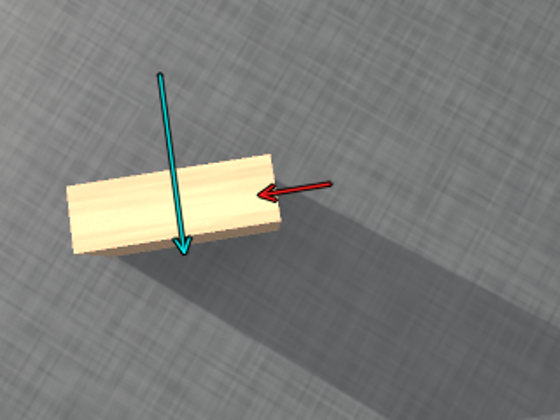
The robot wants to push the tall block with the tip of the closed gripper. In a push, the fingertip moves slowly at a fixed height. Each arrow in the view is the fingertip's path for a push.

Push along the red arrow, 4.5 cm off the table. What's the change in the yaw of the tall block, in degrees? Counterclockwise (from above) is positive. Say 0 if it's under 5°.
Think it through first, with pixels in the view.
The push goes from (329, 184) to (260, 195).
In the view, it goes mostly left.
The center of mass is at (184, 210). Projected to the push's height, it's at (180, 208).
The push's line passes through the center of mass.
Pushing left, through the center of mass, slides it with almost no turn.
Answer: 0
